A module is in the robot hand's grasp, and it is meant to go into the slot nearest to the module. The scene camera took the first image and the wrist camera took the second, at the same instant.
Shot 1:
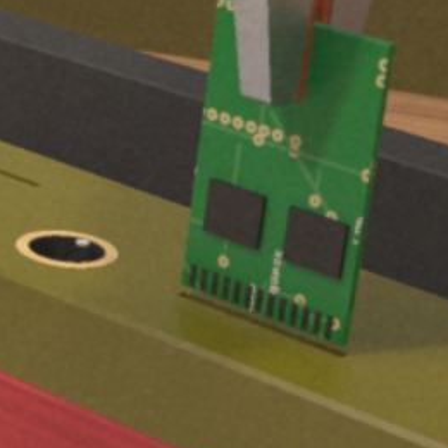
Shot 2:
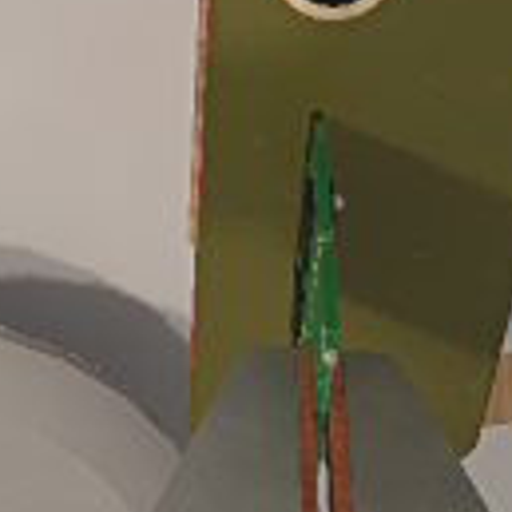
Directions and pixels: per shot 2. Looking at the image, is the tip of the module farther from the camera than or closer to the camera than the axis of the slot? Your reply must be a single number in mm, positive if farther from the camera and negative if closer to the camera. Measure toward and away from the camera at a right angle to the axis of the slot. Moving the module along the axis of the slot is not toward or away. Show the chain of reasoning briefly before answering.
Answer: Shot 2: tip at (309, 206), slot at (309, 199)
Shot 1: tip at (262, 314), slot at (260, 323)
Let g be the gap along the axis, d the offset away from shot 2's camera, and s the offset to the right in shot 2
s ≈ 0.0 mm
In shot 2 it looks 0.9 mm out along the axis: 0.56 g + 0.83 d = 0.9
In shot 1 it looks 1.4 mm out along the axis: 0.93 g - 0.15 d + 0.34 s = 1.4
Solving: g = 1.5 mm, d = 0.1 mm
Answer: 0.1
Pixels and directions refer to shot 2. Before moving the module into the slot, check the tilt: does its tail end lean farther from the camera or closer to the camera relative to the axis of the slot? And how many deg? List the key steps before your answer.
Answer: Tip at (309, 206)
30 mm back along its center line: (315, 343)
If it were straight, that would be at (316, 342)
The difference has a component of 0.9 px farther from the camera
At about 6.14 px/mm, that's 0.9 / 6.14 = 0.1 mm
Its tail end leans asin(0.1 / 30) = 0° that way
Answer: 0°
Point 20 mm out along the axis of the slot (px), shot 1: (278, 195)
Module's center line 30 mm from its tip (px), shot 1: (290, 119)
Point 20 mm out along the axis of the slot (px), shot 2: (313, 285)
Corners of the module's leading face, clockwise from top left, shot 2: (313, 119), (324, 120), (305, 285), (295, 284)
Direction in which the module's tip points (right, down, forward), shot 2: [0.05, -0.63, 0.78]
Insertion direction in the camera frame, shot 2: [0.04, -0.62, 0.78]
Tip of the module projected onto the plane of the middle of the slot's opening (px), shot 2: (309, 200)
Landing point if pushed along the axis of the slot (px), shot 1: (260, 323)
